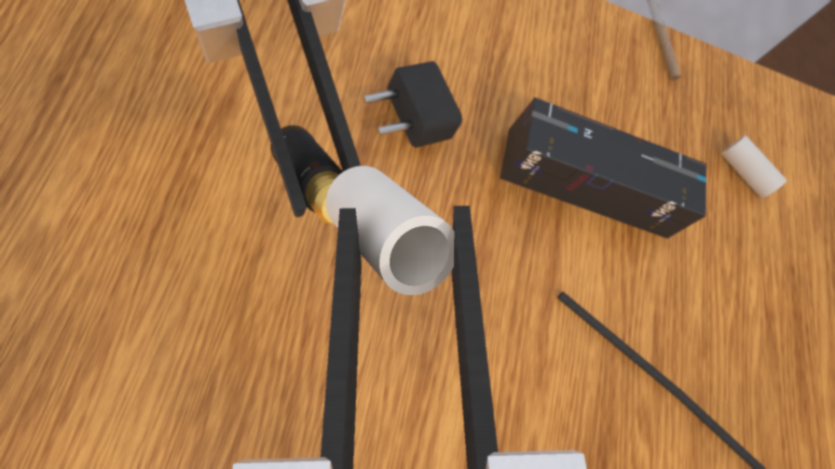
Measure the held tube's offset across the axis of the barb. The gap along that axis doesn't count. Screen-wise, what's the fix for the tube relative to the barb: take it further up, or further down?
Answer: Take it further down on the screen.
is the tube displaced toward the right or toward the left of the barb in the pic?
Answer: toward the left
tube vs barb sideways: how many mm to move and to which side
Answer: 1 mm, right
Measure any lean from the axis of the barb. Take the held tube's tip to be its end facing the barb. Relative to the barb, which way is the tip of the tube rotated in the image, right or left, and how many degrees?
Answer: Left, 2 degrees
